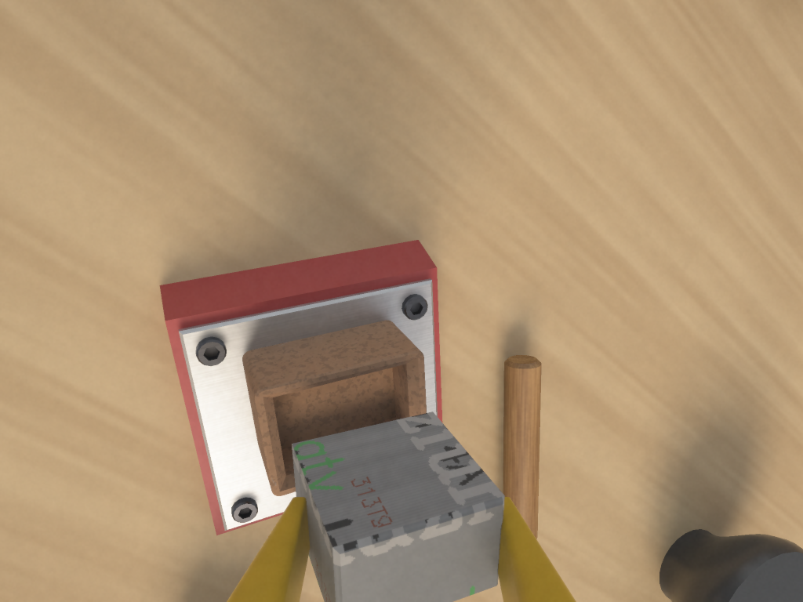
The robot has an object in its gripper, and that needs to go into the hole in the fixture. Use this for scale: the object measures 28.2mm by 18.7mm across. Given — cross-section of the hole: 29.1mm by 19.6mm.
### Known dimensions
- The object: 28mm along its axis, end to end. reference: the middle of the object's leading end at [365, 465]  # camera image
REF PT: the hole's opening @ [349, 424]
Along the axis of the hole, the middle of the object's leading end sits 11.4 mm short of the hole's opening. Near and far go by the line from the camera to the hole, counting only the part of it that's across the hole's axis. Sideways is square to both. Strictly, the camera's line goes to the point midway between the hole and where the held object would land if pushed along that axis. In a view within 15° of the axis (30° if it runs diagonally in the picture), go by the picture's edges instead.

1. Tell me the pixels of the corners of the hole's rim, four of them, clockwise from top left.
[274, 402], [409, 367], [414, 443], [287, 481]
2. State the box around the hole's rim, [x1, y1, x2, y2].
[274, 367, 414, 481]
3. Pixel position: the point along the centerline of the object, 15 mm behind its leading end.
[393, 515]
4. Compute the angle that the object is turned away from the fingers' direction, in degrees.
22
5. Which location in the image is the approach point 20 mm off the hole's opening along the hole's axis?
[382, 481]
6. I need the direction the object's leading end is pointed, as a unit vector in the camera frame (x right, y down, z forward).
[-0.38, -0.33, 0.86]
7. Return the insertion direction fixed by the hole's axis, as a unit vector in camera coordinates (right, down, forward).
[-0.38, -0.34, 0.86]
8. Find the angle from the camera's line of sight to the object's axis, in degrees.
41
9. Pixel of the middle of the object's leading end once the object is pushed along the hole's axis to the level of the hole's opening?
[348, 434]
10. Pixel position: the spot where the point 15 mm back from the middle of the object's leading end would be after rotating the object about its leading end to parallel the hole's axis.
[393, 515]
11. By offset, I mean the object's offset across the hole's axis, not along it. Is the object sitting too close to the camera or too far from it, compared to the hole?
Too far
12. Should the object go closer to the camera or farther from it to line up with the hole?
Closer
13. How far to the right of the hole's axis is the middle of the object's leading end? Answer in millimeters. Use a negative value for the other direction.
-1.2
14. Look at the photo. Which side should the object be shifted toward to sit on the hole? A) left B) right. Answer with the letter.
B
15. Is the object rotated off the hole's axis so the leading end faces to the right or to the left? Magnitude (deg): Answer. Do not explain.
0 degrees
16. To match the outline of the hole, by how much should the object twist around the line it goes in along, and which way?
Anticlockwise, 4°.
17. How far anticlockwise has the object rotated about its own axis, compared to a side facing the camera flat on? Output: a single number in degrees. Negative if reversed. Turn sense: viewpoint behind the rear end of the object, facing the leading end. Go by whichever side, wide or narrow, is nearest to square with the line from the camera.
-22
